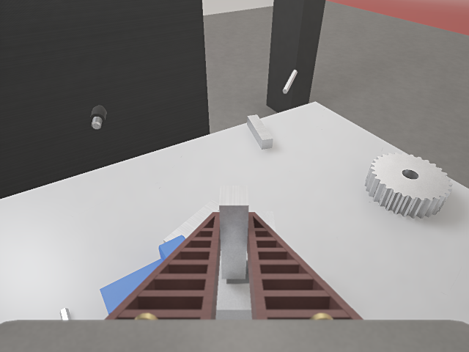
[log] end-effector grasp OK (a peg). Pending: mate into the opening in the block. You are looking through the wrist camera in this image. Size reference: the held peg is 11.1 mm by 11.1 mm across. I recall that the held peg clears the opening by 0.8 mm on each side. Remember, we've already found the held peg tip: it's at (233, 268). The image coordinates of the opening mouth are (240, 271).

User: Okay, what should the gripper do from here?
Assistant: Move the peg 0.003 m right. Then slide it straight in.
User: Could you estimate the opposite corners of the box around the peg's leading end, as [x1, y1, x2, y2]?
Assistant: [221, 259, 245, 279]
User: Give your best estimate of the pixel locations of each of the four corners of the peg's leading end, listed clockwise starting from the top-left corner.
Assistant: (222, 259), (244, 259), (245, 279), (221, 279)
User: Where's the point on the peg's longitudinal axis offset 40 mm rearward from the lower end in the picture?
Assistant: (233, 211)
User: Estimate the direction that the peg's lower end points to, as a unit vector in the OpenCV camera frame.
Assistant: [0.00, 0.78, 0.63]
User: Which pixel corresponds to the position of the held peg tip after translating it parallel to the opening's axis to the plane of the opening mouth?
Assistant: (233, 271)
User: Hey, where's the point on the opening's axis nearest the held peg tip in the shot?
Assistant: (240, 268)
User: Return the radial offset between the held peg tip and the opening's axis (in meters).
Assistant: 0.003 m
